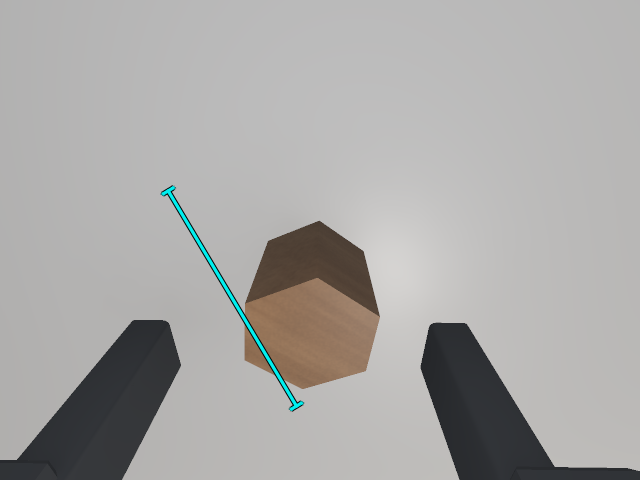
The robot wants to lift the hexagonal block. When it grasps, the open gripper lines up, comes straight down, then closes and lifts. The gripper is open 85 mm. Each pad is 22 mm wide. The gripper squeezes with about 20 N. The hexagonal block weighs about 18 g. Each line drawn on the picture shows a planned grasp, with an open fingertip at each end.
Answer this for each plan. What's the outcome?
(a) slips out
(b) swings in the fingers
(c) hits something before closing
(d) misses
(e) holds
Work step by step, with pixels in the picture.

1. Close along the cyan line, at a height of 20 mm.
Open fingertips: [168, 190] and [296, 406]
Way in: clear.
The fingers overlap it by 14 mm from their tips.
They meet a corner or a slope.
That's too steep for friction to hold.
Answer: a
